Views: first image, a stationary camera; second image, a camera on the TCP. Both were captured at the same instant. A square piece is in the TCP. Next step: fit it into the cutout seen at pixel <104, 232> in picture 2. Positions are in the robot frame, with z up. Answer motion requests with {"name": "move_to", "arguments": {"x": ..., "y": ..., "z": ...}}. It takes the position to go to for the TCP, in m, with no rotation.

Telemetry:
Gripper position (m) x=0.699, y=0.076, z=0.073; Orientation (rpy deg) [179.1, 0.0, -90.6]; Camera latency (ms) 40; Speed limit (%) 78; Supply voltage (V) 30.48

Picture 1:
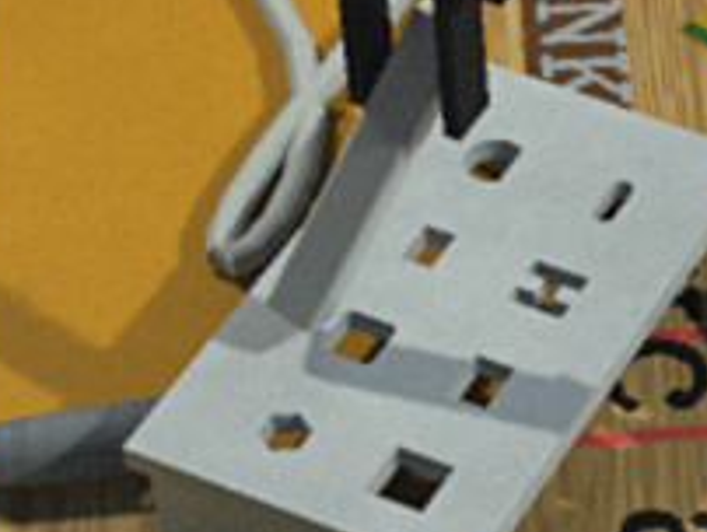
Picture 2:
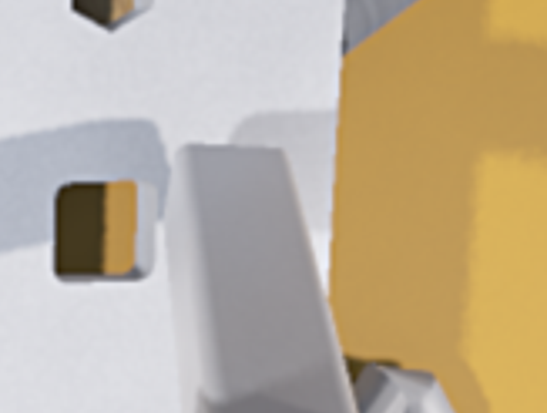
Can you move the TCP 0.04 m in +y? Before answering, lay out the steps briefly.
Now at x=0.699, y=0.076, z=0.073
Move by x=0.000, y=0.040, z=0.000
x: 0.699 + 0.000 = 0.699
y: 0.076 + 0.040 = 0.116
z: 0.073 + 0.000 = 0.073
Answer: {"name": "move_to", "arguments": {"x": 0.699, "y": 0.116, "z": 0.073}}
